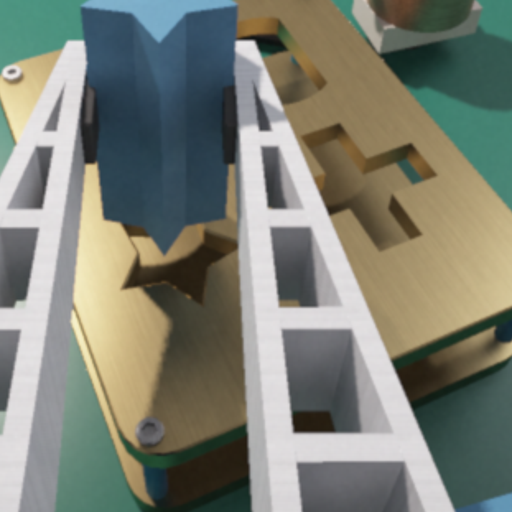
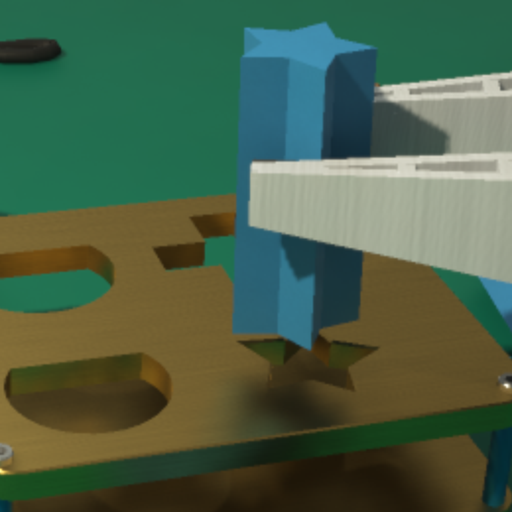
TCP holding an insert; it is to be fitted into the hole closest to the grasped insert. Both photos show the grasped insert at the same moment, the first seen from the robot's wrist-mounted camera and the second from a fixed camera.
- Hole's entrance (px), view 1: [175, 249]
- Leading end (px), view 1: [164, 203]
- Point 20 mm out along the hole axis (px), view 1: [173, 197]
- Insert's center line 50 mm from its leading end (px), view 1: [160, 36]
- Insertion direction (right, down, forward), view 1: [0.02, 0.71, 0.71]
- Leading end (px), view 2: [289, 316]
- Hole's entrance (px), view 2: [309, 356]
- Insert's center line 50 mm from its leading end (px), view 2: [300, 95]
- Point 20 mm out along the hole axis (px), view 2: [317, 275]
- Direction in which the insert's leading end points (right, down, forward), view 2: [-0.02, 0.90, 0.43]
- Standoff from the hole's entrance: 10.9 mm
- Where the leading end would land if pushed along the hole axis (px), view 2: [286, 360]
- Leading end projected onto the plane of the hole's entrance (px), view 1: [166, 231]
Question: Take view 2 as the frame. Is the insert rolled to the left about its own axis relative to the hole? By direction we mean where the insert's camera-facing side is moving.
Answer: Yes
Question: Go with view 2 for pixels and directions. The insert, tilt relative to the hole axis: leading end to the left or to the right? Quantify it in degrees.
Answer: Right, 2°
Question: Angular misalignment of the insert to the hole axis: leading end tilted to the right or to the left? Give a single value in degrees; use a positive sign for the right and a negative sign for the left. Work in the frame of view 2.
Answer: +2
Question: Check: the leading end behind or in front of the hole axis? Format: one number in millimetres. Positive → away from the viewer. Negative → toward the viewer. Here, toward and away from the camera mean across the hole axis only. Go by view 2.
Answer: -2.4
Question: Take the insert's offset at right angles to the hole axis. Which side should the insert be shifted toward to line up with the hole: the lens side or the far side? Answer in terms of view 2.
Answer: the far side
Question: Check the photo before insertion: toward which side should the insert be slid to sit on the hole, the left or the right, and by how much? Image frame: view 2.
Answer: The right, 5.0 mm
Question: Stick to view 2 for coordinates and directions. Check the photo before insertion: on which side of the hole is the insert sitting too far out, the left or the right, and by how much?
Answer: The left, 5.0 mm
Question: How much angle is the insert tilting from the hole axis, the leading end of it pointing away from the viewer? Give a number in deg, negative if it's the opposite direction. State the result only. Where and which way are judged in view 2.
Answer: -1
